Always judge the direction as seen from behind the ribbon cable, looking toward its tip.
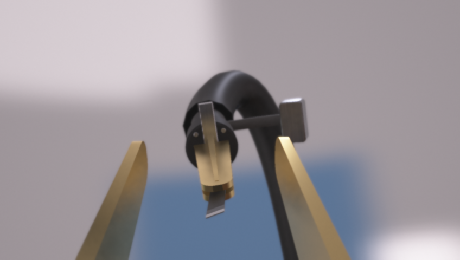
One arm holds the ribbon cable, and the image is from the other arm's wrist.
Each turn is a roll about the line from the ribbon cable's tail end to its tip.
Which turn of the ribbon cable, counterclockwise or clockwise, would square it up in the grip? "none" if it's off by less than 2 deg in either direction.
Counterclockwise
